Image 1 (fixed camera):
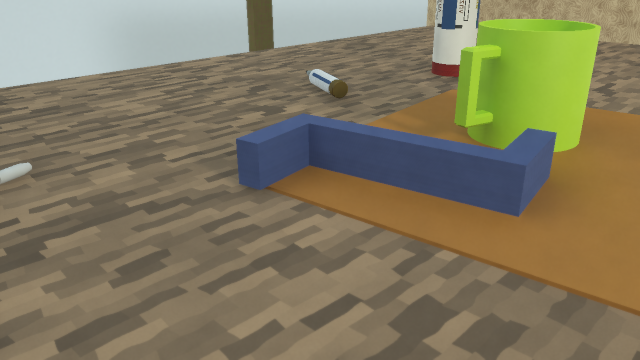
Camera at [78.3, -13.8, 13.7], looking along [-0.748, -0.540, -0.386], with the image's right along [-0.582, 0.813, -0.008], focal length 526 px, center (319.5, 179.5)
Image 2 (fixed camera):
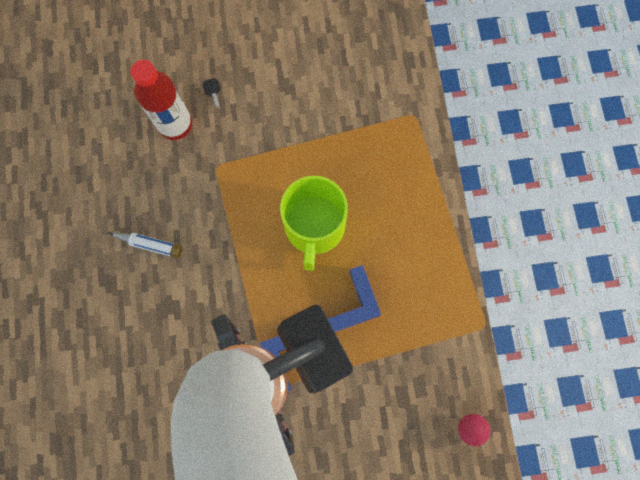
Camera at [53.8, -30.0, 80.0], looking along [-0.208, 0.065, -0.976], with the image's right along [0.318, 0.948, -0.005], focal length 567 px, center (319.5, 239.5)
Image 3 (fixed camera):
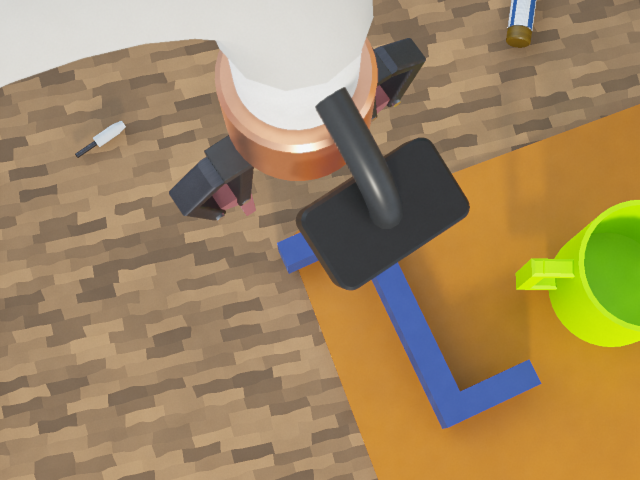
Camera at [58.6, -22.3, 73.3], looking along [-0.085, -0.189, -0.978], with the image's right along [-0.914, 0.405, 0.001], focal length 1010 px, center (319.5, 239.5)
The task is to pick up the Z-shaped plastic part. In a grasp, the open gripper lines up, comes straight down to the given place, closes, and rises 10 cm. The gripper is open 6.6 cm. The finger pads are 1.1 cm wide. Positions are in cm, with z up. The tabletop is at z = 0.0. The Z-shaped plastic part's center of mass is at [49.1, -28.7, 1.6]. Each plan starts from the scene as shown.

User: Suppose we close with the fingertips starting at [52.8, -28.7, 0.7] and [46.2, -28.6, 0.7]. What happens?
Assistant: It's held firmly, and lifts cleanly.

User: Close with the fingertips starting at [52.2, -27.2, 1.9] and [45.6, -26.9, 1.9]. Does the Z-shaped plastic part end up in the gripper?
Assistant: Yes.

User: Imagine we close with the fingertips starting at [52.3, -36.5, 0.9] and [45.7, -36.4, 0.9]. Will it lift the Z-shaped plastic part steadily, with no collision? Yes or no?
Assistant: No

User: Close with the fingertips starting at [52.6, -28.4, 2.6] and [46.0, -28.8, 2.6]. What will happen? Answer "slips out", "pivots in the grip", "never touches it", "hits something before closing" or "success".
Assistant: success

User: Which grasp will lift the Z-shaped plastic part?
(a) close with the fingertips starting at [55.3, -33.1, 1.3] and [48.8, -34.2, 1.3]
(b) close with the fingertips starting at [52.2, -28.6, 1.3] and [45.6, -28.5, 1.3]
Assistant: (b)
